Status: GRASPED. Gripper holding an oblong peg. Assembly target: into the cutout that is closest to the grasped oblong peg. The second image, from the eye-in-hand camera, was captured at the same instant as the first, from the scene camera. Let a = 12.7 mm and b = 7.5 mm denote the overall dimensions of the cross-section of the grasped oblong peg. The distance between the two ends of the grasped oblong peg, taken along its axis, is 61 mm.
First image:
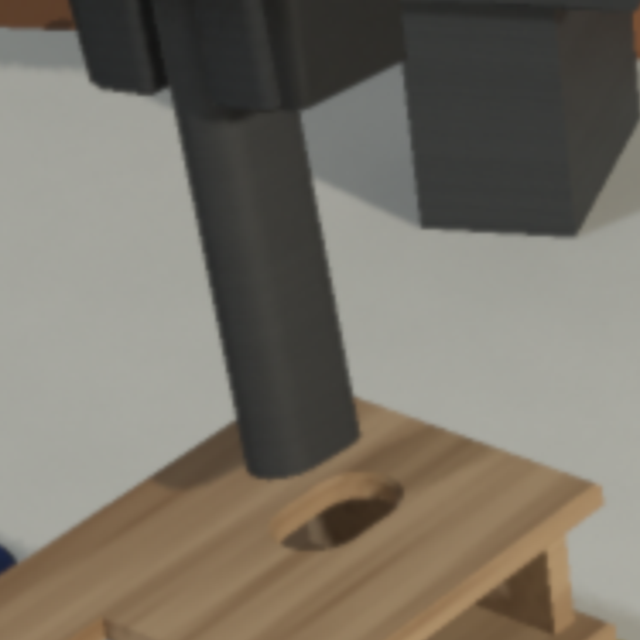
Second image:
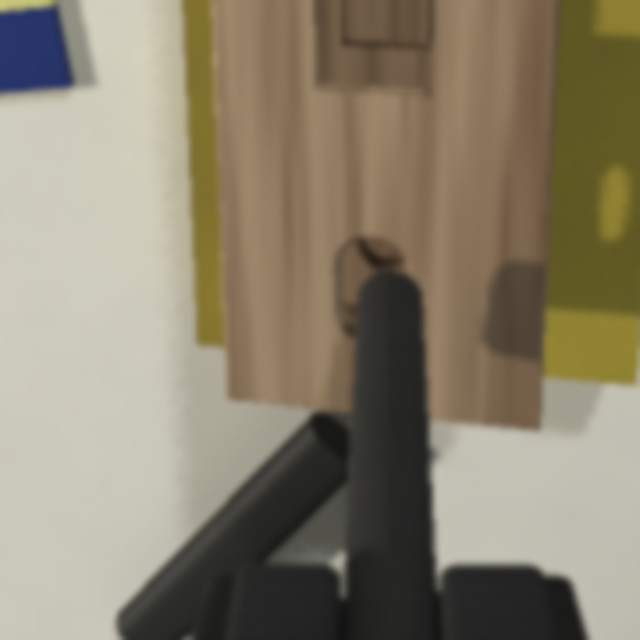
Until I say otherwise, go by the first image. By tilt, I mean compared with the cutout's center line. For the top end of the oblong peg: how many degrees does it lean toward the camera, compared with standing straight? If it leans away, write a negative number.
-8°
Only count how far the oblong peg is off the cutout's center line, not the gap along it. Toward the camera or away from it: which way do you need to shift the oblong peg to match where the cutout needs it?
Toward
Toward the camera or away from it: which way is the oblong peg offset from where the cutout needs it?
Away
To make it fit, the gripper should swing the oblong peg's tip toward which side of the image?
Left
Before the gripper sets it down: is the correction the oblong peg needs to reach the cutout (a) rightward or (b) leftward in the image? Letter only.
a
